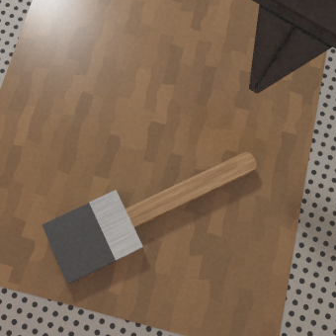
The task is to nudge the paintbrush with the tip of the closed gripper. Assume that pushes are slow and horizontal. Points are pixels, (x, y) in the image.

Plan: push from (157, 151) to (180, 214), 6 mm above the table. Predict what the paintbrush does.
It slides, and turns clockwise by about 20° (seen from above).
